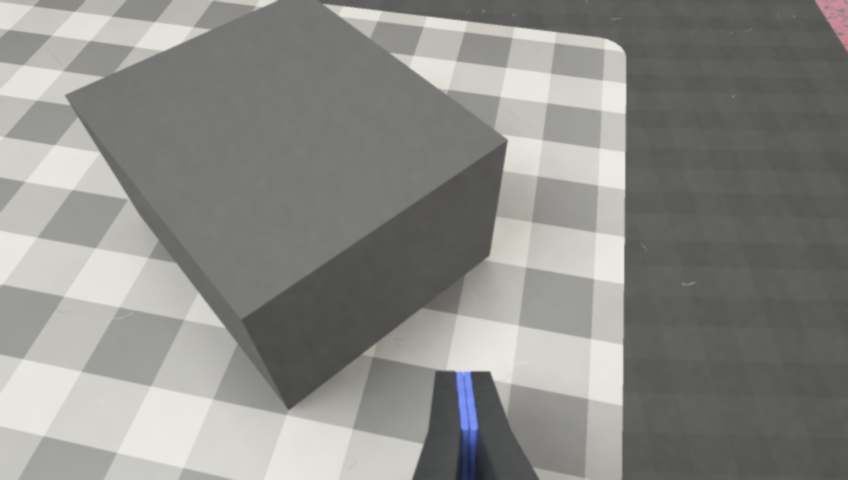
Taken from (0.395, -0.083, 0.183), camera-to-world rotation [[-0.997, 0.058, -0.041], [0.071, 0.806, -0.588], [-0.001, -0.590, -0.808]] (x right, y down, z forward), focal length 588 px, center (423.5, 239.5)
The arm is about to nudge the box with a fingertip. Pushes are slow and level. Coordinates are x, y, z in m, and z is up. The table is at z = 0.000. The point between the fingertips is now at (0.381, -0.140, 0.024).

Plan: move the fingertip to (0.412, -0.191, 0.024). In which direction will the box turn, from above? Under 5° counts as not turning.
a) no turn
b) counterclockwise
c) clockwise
a

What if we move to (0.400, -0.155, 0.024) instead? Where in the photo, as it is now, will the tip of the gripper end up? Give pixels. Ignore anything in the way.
(391, 365)

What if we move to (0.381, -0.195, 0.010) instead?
(443, 271)

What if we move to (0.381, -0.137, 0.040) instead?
(466, 401)

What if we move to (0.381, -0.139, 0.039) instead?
(465, 395)
